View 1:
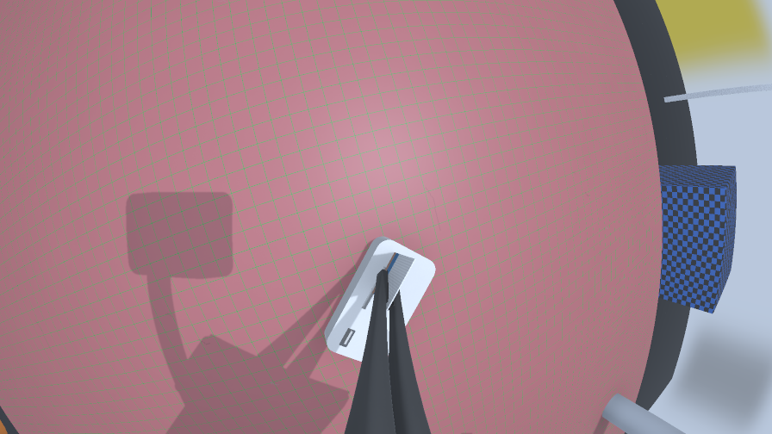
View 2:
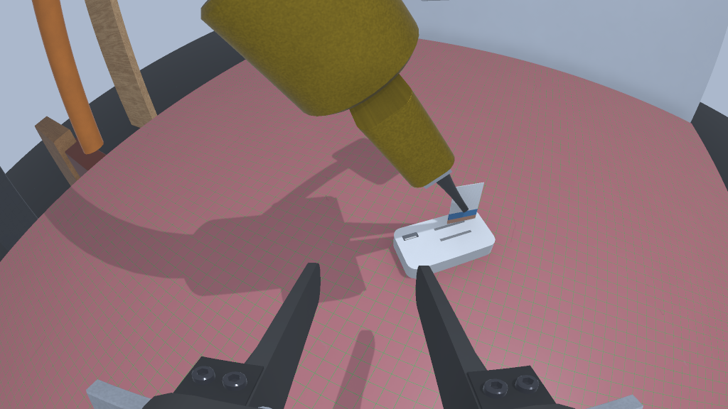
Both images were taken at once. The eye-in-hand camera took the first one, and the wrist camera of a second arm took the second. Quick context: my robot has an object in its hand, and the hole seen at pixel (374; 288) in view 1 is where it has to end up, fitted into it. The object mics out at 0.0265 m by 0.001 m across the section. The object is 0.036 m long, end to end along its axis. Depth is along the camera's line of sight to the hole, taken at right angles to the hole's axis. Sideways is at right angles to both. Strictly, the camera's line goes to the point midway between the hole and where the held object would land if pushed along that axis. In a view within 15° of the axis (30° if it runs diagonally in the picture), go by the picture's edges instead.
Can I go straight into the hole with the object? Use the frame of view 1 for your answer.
Not yet. Swing the object's back end 3° right and 7° down in the image, pivoting on its leading end. Shift the object 5 mm left and 9 mm down in the image. Then slide it straight in.
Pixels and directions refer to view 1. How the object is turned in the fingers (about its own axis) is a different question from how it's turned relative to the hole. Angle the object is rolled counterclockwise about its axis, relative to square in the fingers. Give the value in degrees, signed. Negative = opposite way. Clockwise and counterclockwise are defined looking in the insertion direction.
0
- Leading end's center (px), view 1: (384,272)
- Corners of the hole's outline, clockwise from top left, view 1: (384,266), (387,268), (365,309), (361,308)
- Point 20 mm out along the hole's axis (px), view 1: (384,300)
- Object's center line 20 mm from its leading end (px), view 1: (392,278)
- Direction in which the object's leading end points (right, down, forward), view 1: [-0.22, 0.03, 0.98]
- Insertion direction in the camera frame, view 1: [-0.28, -0.09, 0.96]
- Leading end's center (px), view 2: (461,220)
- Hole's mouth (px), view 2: (449,225)
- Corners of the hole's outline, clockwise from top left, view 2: (433,228), (463,219), (465,221), (434,230)
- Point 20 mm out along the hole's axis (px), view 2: (453,208)
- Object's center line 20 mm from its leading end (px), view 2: (465,201)
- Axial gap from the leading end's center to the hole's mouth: 1 mm
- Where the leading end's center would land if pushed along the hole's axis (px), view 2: (461,221)
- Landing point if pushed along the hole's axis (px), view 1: (383,272)
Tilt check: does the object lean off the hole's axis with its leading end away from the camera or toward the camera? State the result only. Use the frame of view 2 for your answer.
Toward
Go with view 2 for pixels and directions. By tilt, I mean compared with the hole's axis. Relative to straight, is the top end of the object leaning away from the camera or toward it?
It leans 8 degrees away from the camera.
